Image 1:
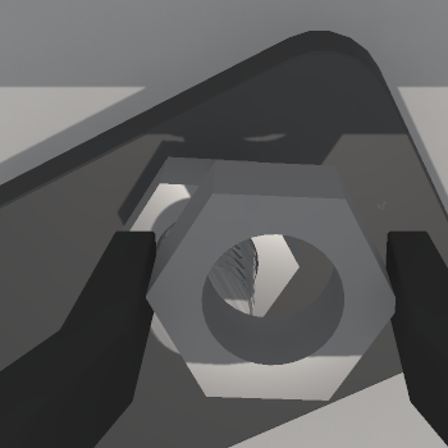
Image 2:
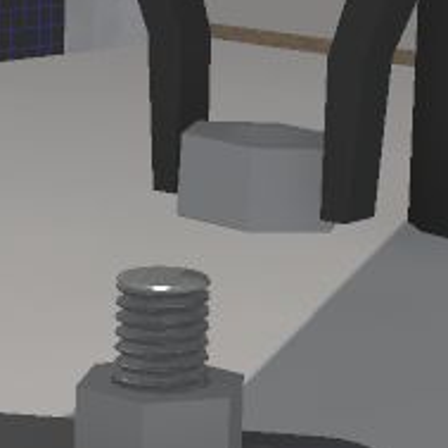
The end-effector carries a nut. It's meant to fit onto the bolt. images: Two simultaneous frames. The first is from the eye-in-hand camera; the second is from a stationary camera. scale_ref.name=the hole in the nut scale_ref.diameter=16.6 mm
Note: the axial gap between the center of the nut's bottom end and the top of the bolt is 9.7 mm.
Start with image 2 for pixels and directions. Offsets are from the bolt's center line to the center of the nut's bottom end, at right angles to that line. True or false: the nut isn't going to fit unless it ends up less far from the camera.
True

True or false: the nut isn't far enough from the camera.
False

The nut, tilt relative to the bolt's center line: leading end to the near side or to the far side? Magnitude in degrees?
near side, 1°

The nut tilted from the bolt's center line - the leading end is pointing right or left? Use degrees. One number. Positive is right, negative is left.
-3

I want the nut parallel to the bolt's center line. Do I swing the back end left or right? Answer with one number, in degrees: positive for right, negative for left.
-3

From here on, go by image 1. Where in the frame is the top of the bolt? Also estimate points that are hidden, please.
[198, 312]

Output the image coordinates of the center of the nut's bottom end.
[270, 258]

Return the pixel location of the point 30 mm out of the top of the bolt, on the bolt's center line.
[181, 428]

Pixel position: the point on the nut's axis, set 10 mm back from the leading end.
[272, 289]

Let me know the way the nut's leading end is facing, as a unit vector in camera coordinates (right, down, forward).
[-0.03, -0.38, 0.92]

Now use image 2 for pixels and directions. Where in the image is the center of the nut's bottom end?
[260, 216]

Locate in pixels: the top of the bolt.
[163, 276]

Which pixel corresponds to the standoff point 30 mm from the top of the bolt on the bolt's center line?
[168, 94]

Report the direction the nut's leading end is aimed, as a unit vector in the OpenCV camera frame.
[-0.10, 0.97, 0.24]

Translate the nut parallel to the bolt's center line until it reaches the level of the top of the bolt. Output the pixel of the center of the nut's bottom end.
[258, 273]

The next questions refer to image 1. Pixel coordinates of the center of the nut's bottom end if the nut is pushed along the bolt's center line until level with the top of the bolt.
[270, 230]
